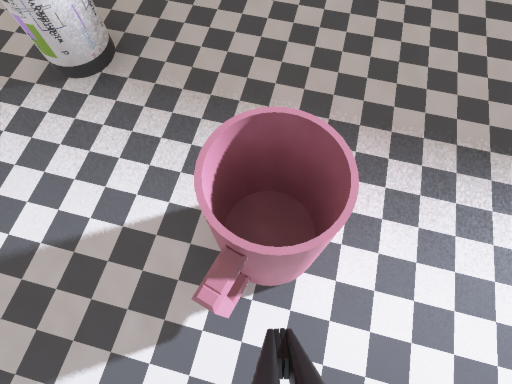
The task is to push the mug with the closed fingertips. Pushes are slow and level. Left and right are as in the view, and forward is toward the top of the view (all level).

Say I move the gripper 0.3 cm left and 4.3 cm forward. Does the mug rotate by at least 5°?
No

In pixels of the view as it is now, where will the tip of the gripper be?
(270, 247)

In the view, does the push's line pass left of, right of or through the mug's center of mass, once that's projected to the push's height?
Through it
